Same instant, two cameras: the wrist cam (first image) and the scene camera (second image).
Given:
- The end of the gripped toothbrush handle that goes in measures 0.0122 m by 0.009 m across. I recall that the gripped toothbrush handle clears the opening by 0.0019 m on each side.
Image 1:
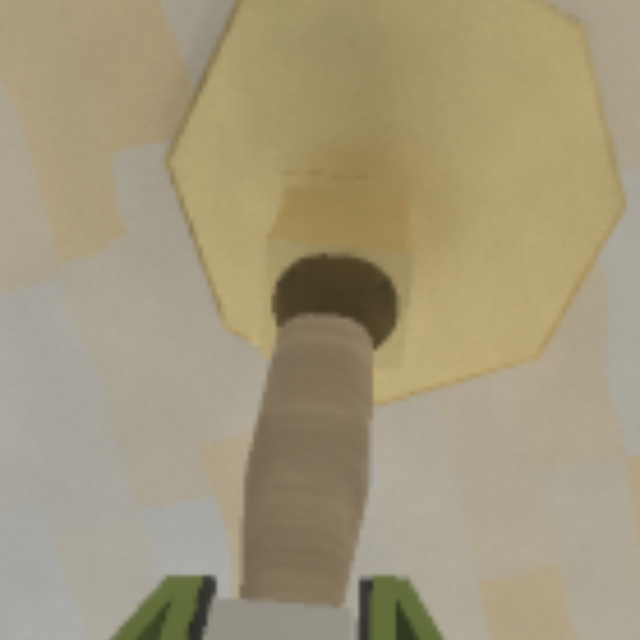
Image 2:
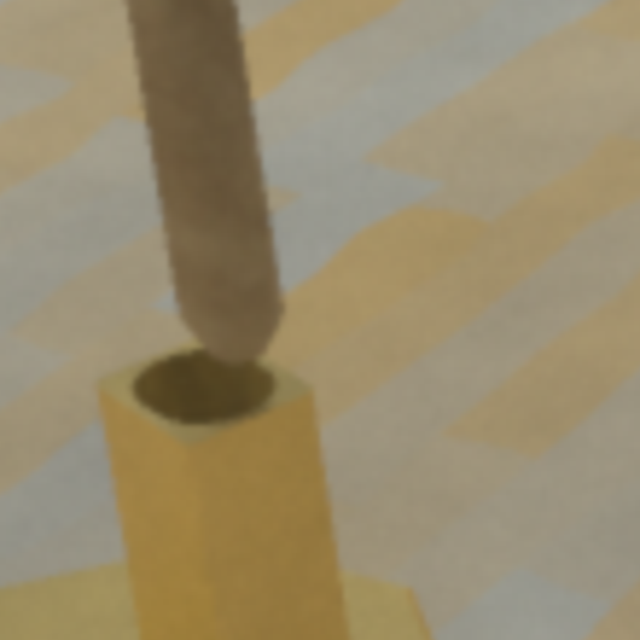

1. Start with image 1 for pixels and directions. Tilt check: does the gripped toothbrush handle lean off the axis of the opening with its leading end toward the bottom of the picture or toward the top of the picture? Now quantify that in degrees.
0°

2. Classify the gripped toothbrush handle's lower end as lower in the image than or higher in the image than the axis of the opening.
Lower

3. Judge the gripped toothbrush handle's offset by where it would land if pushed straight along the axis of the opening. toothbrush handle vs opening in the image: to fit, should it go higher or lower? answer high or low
high
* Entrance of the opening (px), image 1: (335, 306)
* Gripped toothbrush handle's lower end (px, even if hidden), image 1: (324, 343)
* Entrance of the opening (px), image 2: (203, 386)
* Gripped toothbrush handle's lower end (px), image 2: (236, 346)
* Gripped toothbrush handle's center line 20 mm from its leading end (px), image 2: (207, 168)
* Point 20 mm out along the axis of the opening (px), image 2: (174, 208)
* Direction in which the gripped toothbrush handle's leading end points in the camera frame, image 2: [0.11, 0.91, 0.40]
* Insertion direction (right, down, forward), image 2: [0.11, 0.91, 0.41]
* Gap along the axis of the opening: 3.2 mm
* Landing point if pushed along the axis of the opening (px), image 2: (241, 374)
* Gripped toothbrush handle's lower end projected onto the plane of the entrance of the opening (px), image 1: (325, 336)
